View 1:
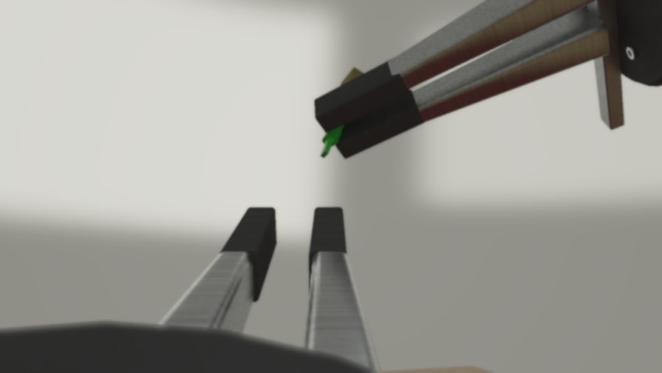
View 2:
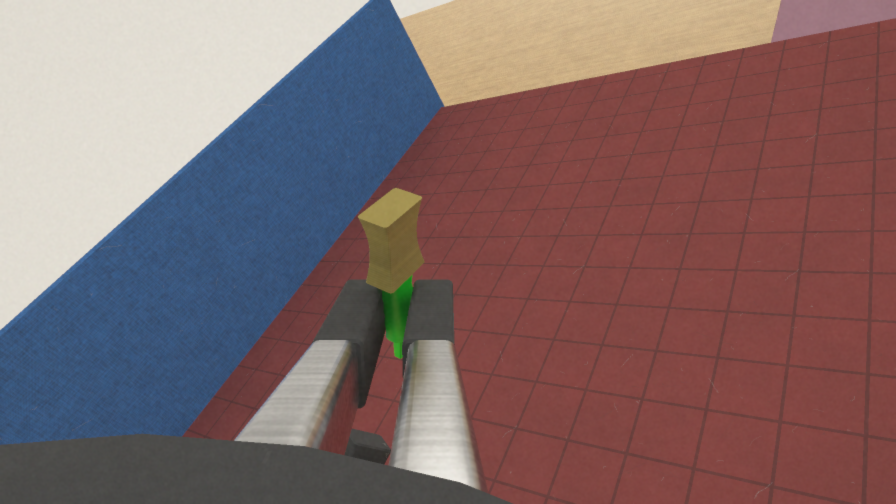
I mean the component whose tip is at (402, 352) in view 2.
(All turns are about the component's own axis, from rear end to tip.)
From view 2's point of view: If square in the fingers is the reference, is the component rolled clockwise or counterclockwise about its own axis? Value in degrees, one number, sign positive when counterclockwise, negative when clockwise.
-32
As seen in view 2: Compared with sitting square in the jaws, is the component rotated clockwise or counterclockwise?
clockwise
